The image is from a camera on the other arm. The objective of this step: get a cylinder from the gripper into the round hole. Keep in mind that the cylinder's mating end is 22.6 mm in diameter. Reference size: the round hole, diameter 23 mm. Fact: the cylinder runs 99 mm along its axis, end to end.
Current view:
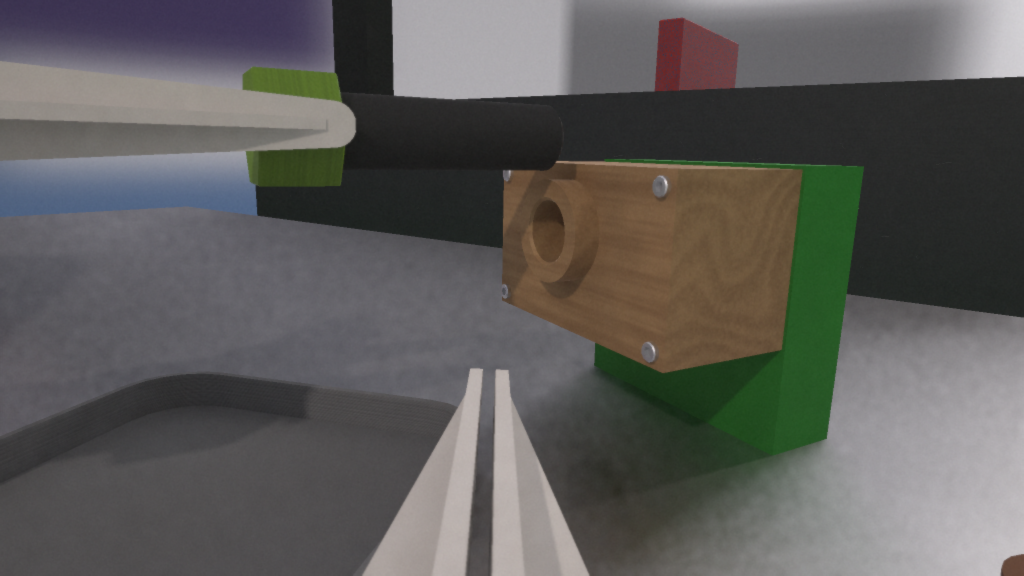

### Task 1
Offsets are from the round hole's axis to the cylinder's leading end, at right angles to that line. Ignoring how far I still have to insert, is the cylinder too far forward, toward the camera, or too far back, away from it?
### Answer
It's too far forward.

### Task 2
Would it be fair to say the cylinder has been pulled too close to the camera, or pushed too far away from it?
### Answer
pulled

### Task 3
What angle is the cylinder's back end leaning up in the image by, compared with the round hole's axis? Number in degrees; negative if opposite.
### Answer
0

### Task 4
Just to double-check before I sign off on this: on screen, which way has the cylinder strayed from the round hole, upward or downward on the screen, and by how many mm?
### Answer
Upward, 33.2 mm

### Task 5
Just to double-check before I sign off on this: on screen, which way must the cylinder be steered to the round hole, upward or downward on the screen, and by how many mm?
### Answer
Downward, 33.2 mm

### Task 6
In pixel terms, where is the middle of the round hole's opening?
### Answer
(545, 231)

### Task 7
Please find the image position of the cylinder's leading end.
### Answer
(549, 138)

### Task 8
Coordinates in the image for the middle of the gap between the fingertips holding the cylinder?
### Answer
(336, 126)

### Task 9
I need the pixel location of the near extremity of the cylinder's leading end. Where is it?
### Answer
(563, 136)

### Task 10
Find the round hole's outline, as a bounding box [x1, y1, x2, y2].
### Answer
[530, 200, 563, 262]

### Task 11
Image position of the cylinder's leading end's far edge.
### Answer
(536, 140)

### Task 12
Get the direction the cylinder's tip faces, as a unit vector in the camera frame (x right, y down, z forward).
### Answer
[0.88, -0.08, 0.48]

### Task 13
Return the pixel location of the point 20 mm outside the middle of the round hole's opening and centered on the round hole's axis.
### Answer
(497, 233)

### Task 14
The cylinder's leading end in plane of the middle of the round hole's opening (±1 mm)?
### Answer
yes

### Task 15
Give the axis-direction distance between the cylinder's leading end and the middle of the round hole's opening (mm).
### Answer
0.1 mm

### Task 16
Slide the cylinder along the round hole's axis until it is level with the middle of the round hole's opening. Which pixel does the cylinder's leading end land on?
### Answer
(549, 138)
